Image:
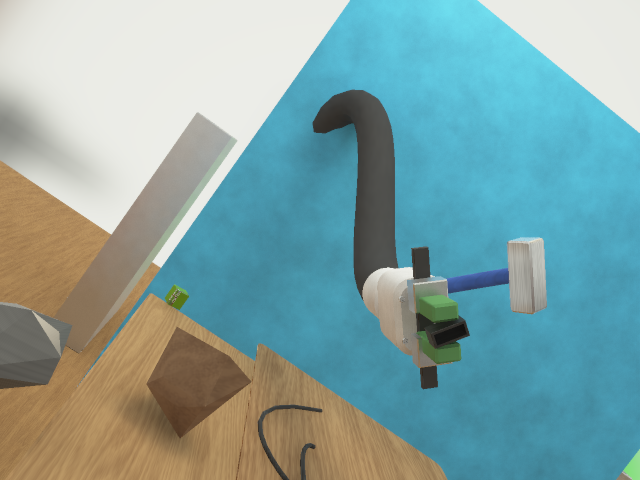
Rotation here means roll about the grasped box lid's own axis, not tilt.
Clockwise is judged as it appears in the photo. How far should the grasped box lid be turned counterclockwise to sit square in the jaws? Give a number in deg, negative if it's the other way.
-14
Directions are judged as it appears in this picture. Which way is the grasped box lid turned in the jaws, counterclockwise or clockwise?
Counterclockwise
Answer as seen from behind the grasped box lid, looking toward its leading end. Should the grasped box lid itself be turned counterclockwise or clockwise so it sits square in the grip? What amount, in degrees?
14° counterclockwise
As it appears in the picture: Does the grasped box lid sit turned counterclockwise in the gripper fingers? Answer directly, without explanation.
Yes
